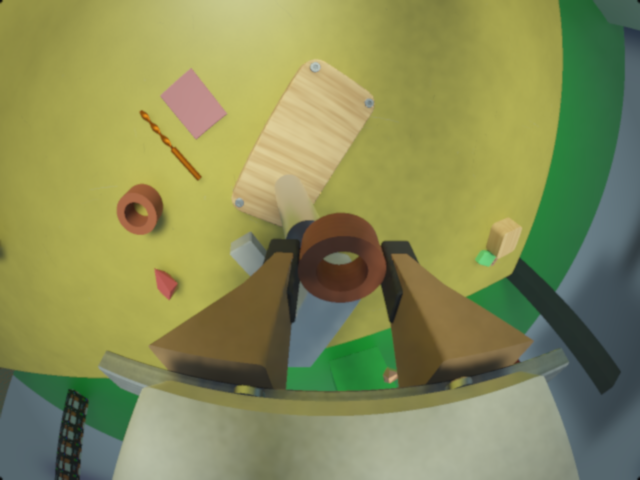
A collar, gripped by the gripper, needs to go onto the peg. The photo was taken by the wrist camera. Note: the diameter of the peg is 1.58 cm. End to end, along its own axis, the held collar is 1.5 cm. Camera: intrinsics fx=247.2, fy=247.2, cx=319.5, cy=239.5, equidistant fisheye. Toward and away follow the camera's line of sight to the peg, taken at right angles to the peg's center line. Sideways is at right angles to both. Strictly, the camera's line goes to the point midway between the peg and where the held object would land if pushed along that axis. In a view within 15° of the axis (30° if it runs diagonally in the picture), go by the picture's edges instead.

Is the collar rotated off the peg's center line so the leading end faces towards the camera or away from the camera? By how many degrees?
away, 7°

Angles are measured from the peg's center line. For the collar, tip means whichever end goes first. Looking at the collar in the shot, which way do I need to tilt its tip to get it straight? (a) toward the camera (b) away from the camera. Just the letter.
a

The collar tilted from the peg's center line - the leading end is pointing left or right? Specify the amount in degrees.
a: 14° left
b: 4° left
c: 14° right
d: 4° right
c
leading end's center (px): [340, 246]
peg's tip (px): [306, 238]
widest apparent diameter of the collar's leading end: 76 px
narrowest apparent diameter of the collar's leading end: 63 px
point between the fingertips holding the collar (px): [340, 255]
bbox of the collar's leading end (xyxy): [302, 212, 378, 275]
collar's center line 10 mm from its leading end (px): [341, 264]
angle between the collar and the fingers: 0°
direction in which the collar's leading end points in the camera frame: [0.02, -0.55, 0.84]
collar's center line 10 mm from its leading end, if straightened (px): [349, 263]
